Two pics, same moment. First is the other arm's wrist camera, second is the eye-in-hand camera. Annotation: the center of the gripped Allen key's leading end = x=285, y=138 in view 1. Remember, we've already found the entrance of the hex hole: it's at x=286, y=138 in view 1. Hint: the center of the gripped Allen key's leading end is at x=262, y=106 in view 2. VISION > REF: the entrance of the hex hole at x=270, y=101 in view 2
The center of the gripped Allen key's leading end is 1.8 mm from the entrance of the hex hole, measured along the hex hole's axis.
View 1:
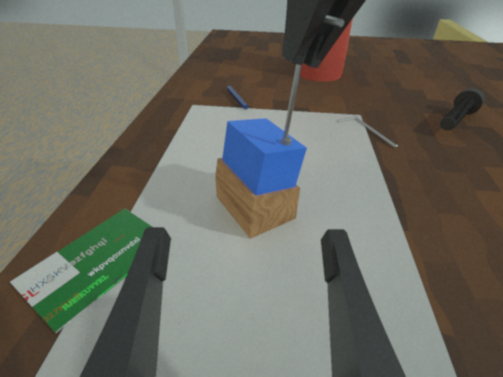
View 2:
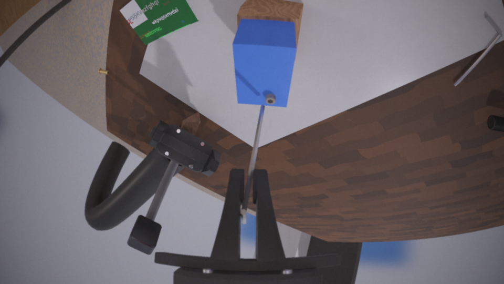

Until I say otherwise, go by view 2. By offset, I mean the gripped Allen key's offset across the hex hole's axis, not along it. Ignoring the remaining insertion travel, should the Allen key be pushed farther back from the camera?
No.
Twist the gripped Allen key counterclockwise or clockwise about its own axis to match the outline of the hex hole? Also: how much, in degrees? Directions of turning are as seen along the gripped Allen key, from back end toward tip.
Hard to tell from this view: somewhere between 33 degrees clockwise and 33 degrees counterclockwise. A closer look or another angle would help.
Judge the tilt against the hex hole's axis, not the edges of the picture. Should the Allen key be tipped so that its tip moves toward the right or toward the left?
Its tip should move toward the left.
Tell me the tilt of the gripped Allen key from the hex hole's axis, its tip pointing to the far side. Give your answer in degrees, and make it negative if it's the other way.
1
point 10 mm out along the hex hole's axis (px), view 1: x=290, y=124
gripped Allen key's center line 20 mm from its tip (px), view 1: x=290, y=109
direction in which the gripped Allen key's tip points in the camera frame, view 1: [-0.11, 0.82, 0.56]
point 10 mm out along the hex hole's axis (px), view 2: x=269, y=113
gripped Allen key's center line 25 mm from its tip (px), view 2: x=257, y=137
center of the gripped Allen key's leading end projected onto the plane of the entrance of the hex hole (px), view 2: x=263, y=104
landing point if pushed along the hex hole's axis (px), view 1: x=284, y=141
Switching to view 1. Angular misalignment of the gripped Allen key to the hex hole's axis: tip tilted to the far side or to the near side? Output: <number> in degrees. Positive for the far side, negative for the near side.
1
